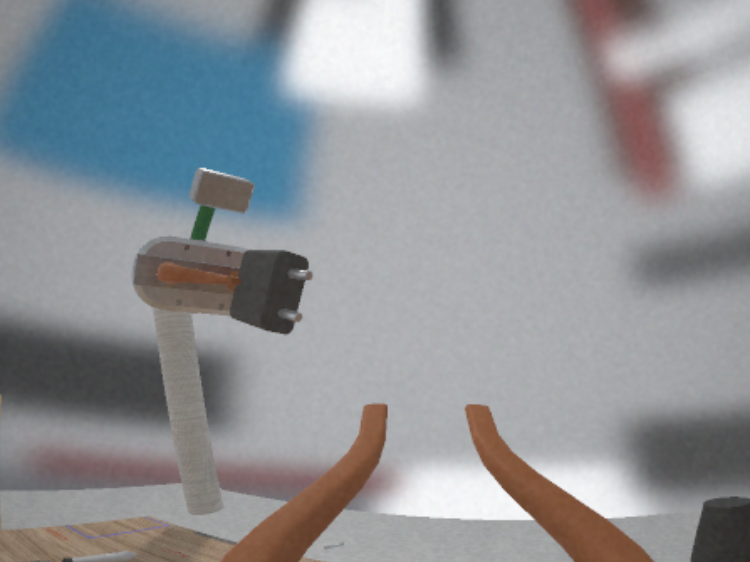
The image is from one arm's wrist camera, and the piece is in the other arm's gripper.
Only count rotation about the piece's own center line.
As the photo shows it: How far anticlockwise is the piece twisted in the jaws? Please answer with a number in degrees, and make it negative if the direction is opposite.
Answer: -6.5

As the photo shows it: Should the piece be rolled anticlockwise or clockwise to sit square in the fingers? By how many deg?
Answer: 6.5° anticlockwise

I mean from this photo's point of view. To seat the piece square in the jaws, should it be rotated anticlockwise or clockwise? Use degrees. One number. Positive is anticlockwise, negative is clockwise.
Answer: 6.5
